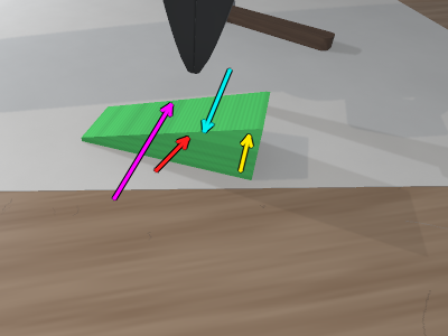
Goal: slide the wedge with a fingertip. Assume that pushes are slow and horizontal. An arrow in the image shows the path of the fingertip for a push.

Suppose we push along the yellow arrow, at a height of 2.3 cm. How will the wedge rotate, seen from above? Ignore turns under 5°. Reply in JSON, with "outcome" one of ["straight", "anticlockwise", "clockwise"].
{"outcome": "anticlockwise"}
